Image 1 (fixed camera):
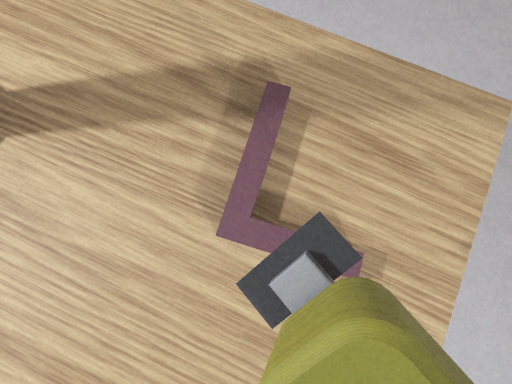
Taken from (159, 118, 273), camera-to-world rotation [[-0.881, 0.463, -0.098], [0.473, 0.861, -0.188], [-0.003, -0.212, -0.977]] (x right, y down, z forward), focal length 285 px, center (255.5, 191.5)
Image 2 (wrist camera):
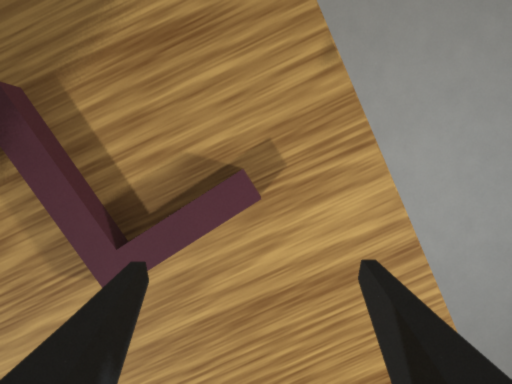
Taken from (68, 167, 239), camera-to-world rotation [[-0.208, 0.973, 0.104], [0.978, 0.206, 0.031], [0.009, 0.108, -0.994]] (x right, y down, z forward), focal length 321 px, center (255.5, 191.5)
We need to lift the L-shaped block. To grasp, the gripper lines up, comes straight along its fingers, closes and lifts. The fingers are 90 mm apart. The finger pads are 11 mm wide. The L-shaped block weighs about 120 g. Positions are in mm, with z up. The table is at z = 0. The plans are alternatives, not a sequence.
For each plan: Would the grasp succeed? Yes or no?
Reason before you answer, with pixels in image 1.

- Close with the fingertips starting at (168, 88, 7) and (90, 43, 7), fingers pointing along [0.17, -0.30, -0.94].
Open fingertips: (232, 228) and (282, 150)
Their height above the table: 7 mm
Way in: a finger hits the L-shaped block at (240, 232).
Answer: No

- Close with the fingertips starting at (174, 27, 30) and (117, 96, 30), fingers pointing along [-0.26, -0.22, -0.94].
Open fingertips: (192, 169) and (287, 206)
Their height above the table: 30 mm
Way in: clear.
Between the pads: nothing. They close 7 mm short of it.
Answer: No

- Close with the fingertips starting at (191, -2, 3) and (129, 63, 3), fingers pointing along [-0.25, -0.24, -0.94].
Open fingertips: (171, 160) and (257, 187)
Their height above the table: 3 mm
Way in: a finger hits the L-shaped block at (256, 196).
Answer: No

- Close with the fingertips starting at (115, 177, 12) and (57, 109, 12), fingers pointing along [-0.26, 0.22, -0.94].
Open fingertips: (333, 290) and (348, 191)
Their height above the table: 12 mm
Way in: clear.
The fingers overlap it by 12 mm from their tips.
Width at the pads: 24 mm
Once gripped, the pads press on it head-on.
Weight: about 120 g
Center of mass: (272, 193)
The pads can hold that.
Answer: Yes

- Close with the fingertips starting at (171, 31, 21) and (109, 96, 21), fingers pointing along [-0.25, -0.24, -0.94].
Open fingertips: (200, 174) and (294, 204)
Their height above the table: 21 mm
Way in: clear.
The fingers overlap it by 3 mm from their tips.
Width at the pads: 23 mm
Once gripped, the pads press on it head-on.
Weight: about 120 g
Center of mass: (272, 193)
The pads can hold that.
Answer: Yes

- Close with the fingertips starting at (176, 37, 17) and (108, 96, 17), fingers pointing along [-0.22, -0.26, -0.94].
Open fingertips: (198, 183) and (294, 204)
Their height above the table: 17 mm
Way in: clear.
The fingers overlap it by 8 mm from their tips.
Width at the pads: 24 mm
Once gripped, the pads press on it head-on.
Weight: about 120 g
Center of mass: (272, 193)
The pads can hold that.
Answer: Yes
